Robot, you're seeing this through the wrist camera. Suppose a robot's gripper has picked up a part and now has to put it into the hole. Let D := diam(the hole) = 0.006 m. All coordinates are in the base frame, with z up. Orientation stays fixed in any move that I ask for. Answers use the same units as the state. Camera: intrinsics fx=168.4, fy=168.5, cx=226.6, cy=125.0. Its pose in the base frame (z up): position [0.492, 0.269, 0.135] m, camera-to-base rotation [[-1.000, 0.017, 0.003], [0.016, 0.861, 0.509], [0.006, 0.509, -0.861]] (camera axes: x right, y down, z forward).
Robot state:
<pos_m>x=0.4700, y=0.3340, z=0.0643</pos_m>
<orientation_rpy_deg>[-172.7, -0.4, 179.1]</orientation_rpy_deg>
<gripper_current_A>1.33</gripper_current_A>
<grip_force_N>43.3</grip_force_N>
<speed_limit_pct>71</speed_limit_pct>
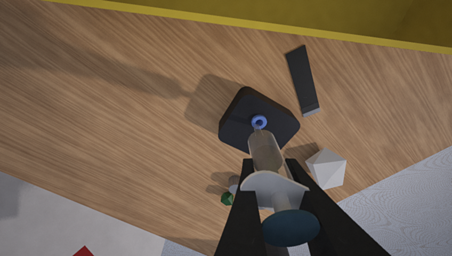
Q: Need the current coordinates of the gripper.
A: x=0.4700, y=0.3340, z=0.0643
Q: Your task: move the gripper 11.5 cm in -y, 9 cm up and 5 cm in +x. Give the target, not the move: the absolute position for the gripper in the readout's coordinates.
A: x=0.5200, y=0.2190, z=0.1543
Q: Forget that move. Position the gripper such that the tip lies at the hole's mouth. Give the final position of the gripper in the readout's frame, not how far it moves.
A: x=0.4680, y=0.3313, z=0.0633
